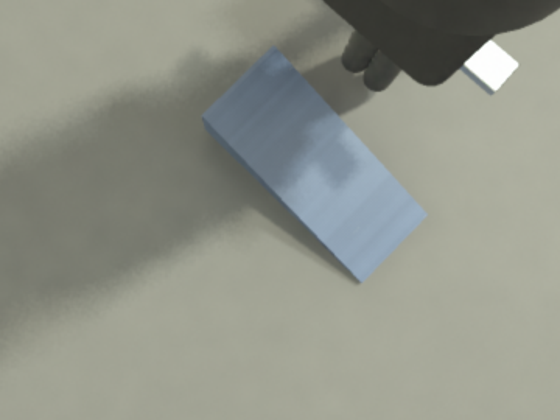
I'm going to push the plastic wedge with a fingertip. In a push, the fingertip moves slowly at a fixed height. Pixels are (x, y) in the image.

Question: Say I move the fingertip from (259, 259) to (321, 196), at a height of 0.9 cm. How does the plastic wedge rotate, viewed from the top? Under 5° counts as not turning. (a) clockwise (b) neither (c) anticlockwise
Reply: c
